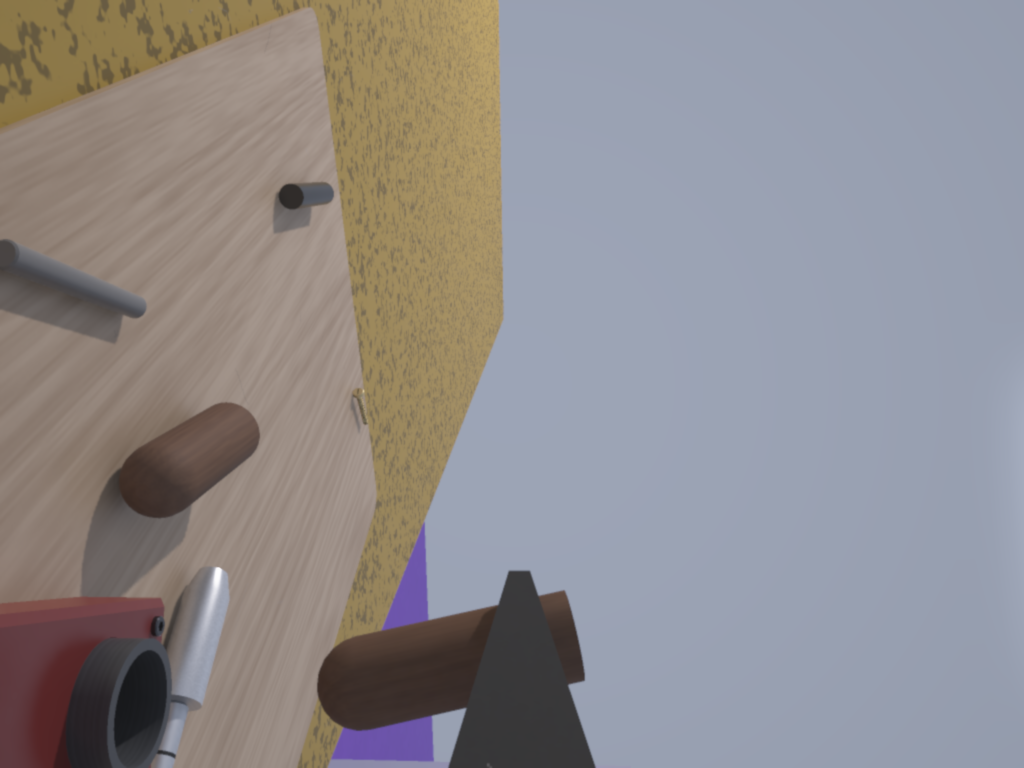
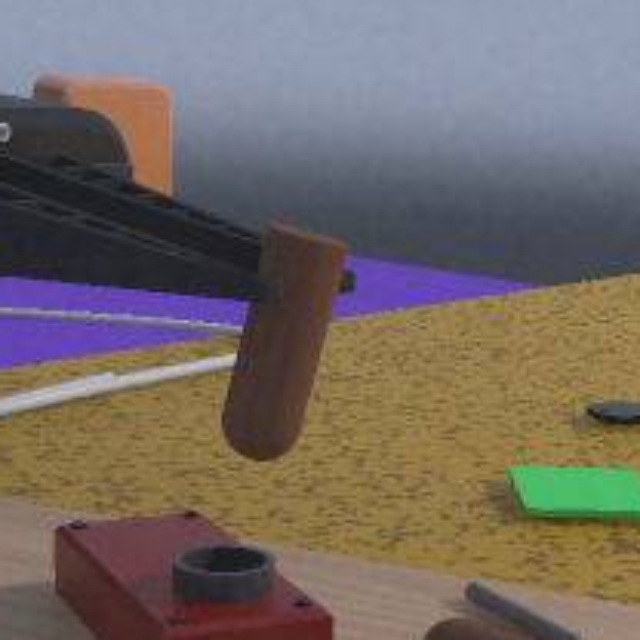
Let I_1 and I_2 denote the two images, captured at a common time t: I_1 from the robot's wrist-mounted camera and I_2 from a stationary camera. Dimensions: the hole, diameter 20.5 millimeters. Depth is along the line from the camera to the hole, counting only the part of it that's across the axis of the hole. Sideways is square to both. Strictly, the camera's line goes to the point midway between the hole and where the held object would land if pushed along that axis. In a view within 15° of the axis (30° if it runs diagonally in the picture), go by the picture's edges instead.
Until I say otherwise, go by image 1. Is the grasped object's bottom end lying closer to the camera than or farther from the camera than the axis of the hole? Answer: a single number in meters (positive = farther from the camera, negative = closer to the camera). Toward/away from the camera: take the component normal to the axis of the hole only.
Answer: 0.015
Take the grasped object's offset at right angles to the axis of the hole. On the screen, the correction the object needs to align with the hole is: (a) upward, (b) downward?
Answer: (b) downward
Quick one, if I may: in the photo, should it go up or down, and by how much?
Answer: Down, 3 mm
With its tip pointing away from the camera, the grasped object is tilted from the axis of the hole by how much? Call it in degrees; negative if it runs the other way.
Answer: -2
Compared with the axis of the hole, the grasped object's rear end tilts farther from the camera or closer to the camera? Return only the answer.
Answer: Farther
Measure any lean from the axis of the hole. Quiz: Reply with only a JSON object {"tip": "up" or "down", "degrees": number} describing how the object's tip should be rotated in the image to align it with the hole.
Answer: {"tip": "up", "degrees": 13}
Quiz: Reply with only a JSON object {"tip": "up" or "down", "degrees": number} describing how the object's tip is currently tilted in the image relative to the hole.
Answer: {"tip": "down", "degrees": 13}
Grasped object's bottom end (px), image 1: (319, 692)
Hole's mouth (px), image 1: (142, 707)
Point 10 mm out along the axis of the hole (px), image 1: (195, 709)
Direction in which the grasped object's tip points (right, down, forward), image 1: [-0.98, 0.20, -0.06]
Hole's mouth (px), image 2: (224, 559)
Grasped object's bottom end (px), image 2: (252, 458)
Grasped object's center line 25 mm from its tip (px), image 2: (279, 353)
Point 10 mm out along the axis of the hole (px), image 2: (224, 519)
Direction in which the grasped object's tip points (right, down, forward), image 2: [-0.28, 0.92, 0.26]
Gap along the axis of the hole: 0.029 m
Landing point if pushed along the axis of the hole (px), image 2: (251, 577)
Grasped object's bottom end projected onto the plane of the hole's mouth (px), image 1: (177, 689)
